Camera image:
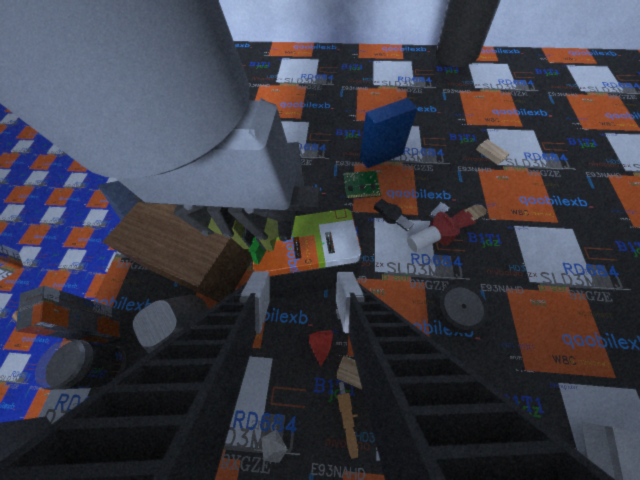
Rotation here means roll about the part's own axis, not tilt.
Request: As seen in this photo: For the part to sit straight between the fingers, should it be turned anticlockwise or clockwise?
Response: Anticlockwise
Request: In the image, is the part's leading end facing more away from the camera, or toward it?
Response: Away
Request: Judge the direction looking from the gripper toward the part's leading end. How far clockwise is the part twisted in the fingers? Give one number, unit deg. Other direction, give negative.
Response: 12.9
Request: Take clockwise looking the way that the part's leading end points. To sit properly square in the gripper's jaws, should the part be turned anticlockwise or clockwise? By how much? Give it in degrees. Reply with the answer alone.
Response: Anticlockwise, 12.9 deg
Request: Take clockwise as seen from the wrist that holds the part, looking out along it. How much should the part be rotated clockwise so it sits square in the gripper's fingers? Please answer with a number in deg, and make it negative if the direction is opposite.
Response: -12.9
